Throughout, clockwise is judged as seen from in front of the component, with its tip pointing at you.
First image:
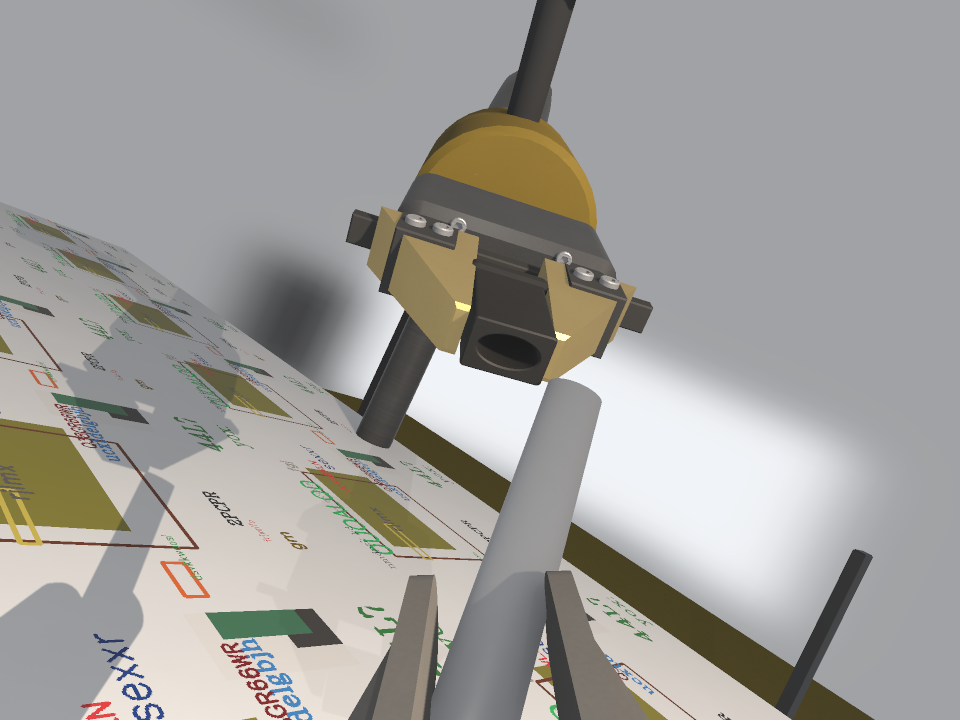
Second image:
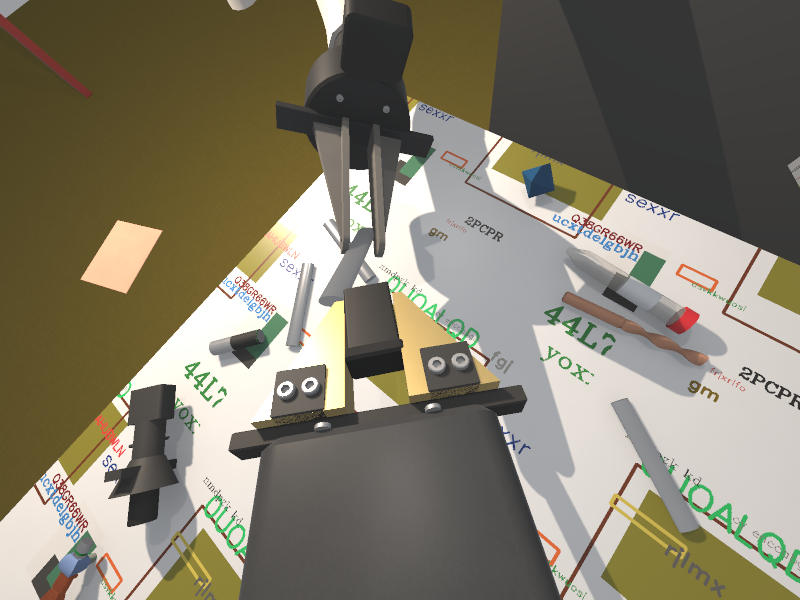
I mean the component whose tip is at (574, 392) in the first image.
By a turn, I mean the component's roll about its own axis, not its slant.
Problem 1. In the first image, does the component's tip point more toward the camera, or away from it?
away
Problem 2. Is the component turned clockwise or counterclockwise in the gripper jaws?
counterclockwise
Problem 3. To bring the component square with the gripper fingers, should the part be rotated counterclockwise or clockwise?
clockwise
